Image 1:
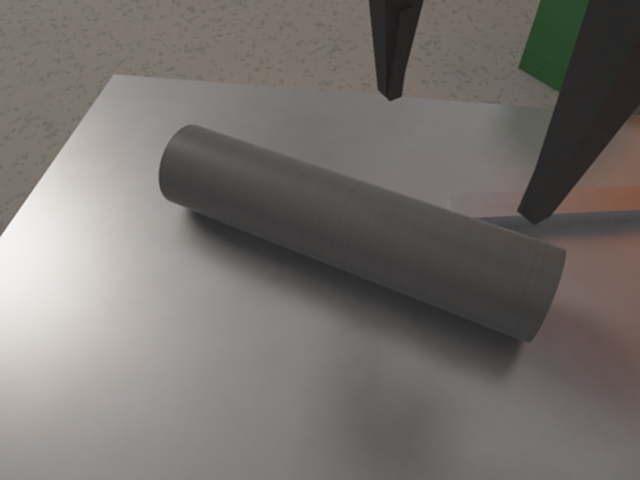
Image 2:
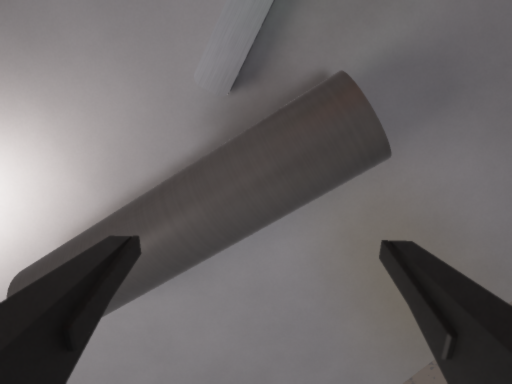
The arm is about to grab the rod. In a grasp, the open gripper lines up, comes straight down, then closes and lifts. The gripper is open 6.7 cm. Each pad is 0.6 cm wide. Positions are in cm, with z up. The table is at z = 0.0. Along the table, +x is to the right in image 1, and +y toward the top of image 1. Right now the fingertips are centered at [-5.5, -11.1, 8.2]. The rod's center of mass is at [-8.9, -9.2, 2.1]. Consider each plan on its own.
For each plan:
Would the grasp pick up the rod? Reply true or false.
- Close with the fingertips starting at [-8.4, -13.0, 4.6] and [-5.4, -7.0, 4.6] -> false
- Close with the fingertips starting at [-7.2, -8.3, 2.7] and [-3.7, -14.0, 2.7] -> false
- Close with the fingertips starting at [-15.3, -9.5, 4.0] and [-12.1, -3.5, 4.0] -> false
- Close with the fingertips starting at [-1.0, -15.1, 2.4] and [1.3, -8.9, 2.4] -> false
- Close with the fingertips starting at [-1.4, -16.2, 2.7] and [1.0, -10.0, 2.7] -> false
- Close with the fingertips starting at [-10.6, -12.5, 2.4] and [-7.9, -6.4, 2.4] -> true
